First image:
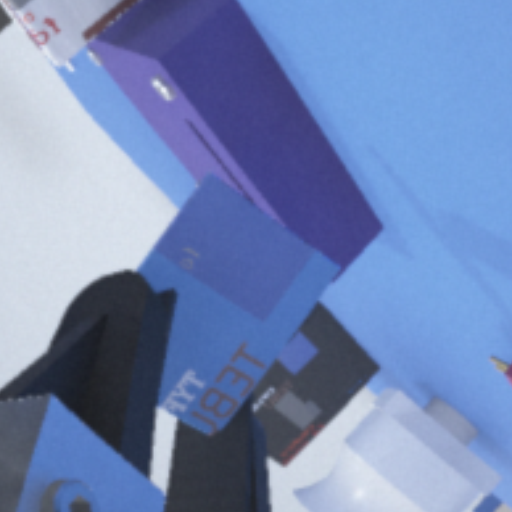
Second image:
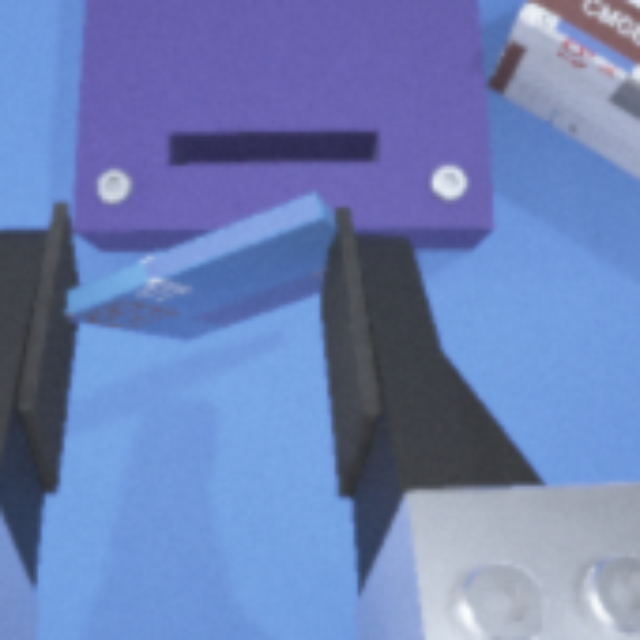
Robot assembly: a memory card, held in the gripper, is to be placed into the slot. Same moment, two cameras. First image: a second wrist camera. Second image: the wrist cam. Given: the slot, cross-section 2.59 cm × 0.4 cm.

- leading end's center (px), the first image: (276, 221)
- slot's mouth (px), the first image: (230, 175)
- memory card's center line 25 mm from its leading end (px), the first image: (174, 362)
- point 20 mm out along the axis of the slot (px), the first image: (144, 257)
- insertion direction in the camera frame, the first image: [0.69, -0.66, 0.28]
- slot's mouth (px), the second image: (272, 146)
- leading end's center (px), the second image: (278, 299)
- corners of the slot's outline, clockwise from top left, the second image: (169, 134), (377, 130), (378, 161), (168, 164)
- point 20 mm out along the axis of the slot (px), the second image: (259, 87)
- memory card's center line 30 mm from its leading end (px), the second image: (188, 261)
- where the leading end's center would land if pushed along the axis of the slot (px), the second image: (279, 301)
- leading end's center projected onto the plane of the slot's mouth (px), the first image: (288, 209)
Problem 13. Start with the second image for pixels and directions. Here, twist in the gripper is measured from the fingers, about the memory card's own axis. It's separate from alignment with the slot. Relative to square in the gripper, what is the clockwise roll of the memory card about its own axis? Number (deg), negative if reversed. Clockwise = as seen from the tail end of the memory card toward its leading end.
-18
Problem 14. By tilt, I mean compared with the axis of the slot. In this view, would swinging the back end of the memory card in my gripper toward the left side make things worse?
Yes
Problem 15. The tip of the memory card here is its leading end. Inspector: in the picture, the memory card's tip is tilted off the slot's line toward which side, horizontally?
Right
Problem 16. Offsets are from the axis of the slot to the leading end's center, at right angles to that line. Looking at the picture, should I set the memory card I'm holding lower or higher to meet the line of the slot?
higher
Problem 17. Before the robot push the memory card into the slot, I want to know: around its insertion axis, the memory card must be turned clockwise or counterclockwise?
Clockwise
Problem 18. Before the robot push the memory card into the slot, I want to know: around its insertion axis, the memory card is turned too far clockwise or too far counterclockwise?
Too far counterclockwise
